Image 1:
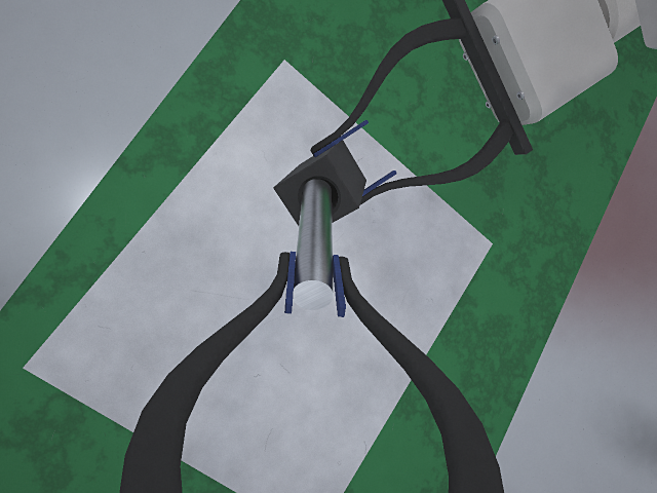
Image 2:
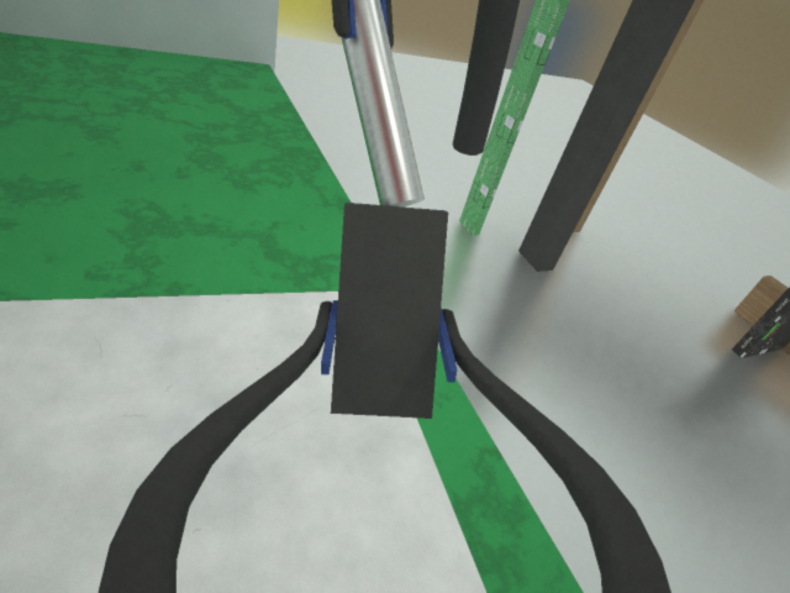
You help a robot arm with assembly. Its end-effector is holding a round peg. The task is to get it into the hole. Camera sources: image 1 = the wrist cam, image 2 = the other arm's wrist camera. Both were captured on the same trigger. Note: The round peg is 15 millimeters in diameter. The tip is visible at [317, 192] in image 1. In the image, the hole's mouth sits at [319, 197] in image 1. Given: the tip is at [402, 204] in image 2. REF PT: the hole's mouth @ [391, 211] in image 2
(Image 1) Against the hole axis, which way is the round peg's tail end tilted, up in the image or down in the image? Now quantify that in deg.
15° down
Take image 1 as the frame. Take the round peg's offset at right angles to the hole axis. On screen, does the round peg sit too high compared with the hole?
Yes
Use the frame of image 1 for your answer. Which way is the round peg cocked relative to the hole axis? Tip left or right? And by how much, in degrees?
8° left
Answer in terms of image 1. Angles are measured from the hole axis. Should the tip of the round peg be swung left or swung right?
It should be swung right.
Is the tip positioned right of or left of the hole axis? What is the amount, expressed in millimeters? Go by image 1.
0.7 mm left
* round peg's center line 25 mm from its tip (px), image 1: [315, 219]
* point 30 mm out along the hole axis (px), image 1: [307, 215]
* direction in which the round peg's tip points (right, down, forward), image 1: [0.00, -0.61, 0.80]
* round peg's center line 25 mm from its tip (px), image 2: [385, 129]
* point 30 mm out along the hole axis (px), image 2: [398, 120]
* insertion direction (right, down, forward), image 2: [-0.07, 1.00, 0.06]
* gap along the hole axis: 2.4 mm
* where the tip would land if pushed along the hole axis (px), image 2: [402, 211]
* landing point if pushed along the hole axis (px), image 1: [317, 190]
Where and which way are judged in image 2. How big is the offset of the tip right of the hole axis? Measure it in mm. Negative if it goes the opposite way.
3.5
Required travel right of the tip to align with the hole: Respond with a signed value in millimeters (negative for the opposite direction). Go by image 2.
-3.5
